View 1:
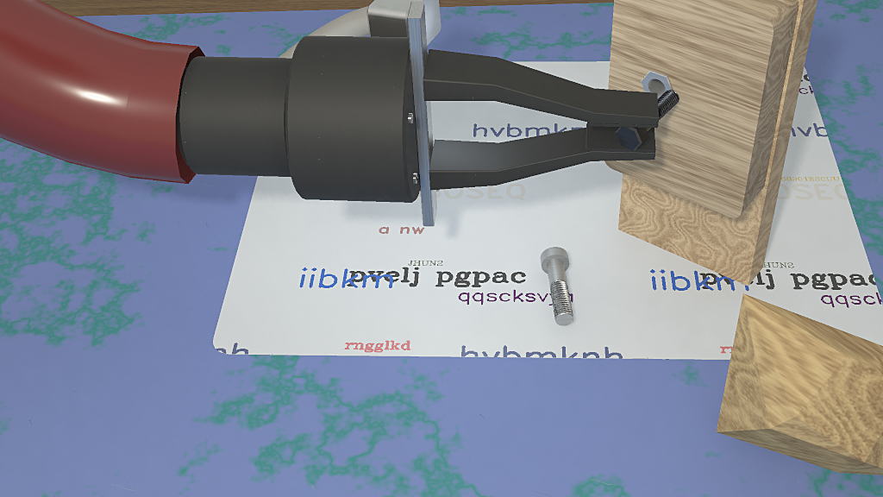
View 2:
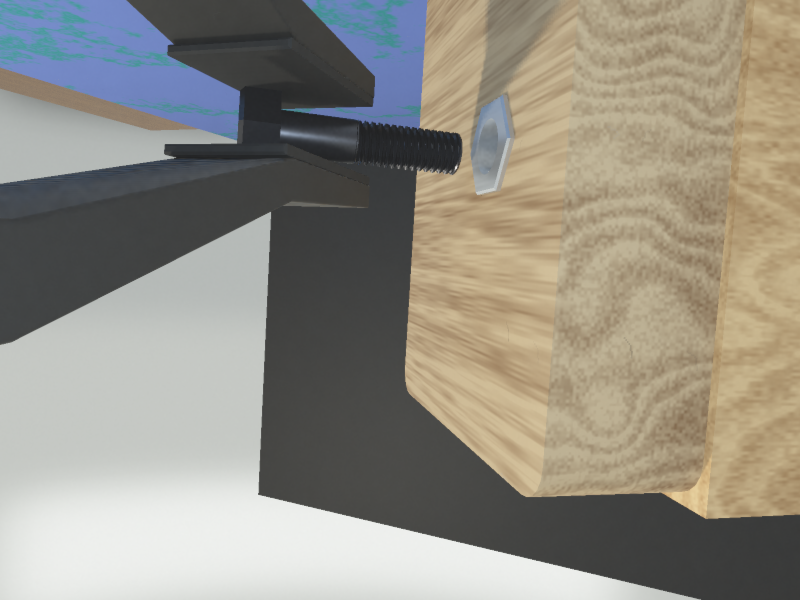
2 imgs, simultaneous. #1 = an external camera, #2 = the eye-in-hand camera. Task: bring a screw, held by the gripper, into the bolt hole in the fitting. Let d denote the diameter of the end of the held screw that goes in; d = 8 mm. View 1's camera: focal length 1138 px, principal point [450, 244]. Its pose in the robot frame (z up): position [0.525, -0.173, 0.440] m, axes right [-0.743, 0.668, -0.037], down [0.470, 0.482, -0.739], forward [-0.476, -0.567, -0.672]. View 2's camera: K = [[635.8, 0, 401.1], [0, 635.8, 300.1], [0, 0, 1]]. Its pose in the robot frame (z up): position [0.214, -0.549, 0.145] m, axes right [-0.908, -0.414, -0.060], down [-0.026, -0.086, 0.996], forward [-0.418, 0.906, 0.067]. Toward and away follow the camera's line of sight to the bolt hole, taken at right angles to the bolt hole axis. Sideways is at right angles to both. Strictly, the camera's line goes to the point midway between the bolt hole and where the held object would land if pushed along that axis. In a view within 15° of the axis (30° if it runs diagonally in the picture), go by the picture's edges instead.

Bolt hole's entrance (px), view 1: [656, 87]
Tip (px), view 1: [672, 96]
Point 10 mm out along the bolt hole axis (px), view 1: [646, 97]
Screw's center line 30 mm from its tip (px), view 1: [638, 127]
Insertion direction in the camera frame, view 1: [0.60, -0.55, 0.58]
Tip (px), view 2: [455, 154]
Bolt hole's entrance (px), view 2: [487, 146]
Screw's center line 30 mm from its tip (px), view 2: [294, 134]
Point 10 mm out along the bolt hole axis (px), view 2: [431, 140]
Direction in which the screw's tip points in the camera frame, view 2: [0.96, 0.05, 0.26]
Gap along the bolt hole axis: 2.5 mm
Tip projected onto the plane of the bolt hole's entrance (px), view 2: [468, 155]
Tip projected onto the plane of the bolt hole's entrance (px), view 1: [675, 94]
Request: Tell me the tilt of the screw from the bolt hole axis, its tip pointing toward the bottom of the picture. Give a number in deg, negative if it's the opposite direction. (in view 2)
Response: 1
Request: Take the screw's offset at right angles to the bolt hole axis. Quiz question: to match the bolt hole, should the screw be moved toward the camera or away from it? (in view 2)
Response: Toward it
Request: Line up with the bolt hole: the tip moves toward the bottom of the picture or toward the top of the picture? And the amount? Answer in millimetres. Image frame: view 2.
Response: Up, 1.9 mm
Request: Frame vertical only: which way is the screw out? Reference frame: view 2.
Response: Toward the bottom
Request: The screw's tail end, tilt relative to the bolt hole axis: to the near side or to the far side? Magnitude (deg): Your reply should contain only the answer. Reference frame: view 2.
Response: Near side, 1 degree
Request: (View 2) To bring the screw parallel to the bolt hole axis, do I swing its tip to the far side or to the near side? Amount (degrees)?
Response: Near side, 1 degree
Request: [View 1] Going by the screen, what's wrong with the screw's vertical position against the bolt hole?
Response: It's low
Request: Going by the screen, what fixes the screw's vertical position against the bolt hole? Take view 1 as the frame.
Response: Bring it higher
